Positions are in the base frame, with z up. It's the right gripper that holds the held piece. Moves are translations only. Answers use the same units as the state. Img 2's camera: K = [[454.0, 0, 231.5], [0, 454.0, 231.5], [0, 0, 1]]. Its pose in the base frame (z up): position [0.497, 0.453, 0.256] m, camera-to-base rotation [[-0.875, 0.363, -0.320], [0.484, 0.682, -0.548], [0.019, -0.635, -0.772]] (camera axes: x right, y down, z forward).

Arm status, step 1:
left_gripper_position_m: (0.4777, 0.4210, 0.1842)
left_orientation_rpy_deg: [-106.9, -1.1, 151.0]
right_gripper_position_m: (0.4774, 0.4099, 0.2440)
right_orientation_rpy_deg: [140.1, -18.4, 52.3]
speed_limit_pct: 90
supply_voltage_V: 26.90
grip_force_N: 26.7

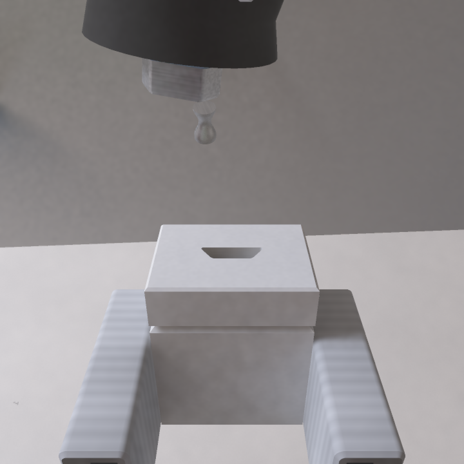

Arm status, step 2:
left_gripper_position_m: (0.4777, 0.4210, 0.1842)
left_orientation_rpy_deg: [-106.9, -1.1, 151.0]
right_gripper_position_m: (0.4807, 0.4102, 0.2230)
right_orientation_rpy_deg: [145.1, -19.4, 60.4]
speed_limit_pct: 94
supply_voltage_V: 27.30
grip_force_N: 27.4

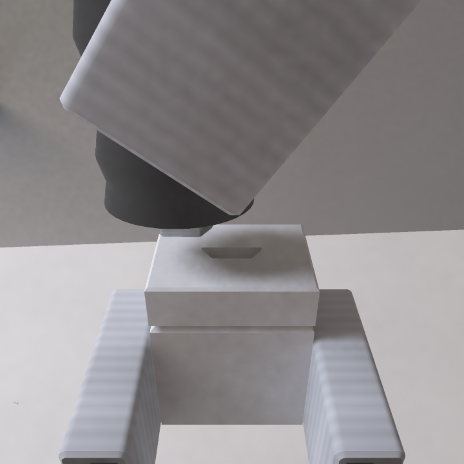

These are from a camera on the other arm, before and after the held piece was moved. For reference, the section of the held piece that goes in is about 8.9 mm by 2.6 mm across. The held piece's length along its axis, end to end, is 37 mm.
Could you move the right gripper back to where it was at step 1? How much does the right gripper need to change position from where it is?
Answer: (-0.0033, -0.0003, 0.0210)
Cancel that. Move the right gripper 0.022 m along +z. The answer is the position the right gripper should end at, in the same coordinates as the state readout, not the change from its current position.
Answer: (0.4807, 0.4102, 0.2450)
